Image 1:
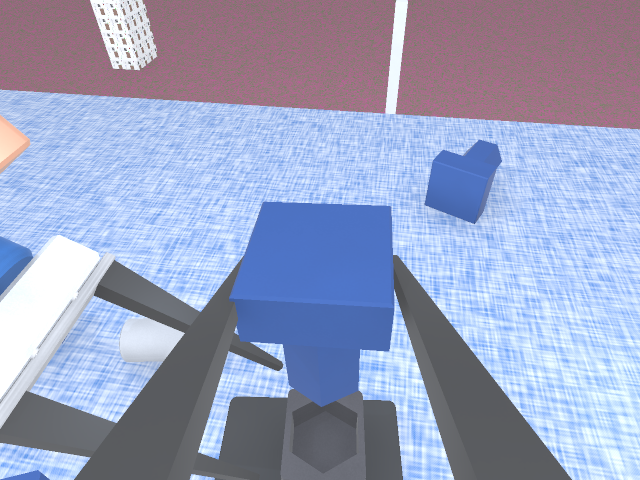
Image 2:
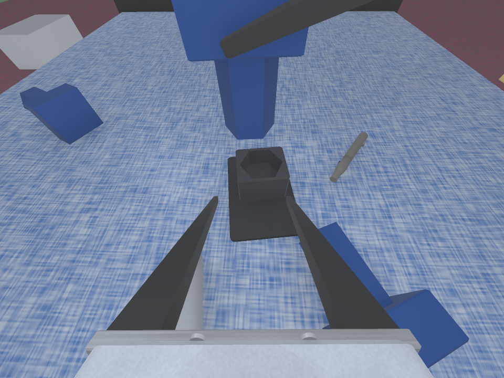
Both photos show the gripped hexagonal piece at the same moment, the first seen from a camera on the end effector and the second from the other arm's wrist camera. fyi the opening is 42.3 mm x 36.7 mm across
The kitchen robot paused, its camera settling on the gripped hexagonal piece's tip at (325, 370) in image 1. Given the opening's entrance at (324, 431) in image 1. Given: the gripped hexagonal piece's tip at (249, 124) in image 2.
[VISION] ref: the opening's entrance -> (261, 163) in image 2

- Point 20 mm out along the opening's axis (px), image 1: (324, 414)
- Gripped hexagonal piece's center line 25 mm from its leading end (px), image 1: (323, 339)
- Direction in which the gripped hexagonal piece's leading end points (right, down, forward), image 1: [0.04, 0.75, 0.66]
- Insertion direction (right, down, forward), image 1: [0.01, 0.74, 0.67]
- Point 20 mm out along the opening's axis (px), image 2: (262, 148)
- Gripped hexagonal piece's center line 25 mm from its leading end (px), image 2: (248, 94)
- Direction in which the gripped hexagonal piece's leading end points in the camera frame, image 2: [0.03, 0.55, 0.83]
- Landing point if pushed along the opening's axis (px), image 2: (250, 163)
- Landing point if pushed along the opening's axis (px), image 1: (325, 412)

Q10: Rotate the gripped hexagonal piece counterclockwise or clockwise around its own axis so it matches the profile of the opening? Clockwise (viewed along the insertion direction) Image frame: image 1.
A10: Counterclockwise

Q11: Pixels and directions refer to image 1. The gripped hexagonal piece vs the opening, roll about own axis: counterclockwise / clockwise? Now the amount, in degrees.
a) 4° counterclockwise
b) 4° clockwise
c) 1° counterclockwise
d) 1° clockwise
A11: b

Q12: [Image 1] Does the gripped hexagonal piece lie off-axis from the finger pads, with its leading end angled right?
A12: Yes

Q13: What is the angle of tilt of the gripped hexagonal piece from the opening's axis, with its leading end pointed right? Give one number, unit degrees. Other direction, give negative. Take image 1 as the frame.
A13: 1

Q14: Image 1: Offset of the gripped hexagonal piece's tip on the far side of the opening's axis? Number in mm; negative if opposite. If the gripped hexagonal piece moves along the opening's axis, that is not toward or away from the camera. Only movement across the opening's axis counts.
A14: 10

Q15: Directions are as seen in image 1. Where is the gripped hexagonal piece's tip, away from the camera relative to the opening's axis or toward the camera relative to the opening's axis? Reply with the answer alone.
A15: Away

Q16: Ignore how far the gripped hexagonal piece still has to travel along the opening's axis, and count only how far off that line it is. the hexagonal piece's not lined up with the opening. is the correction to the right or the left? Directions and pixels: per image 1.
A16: to the left

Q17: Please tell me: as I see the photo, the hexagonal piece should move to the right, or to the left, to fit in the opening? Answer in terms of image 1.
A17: To the left

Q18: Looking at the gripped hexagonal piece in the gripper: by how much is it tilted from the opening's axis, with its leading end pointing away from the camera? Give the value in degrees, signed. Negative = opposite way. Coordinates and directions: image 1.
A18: -1
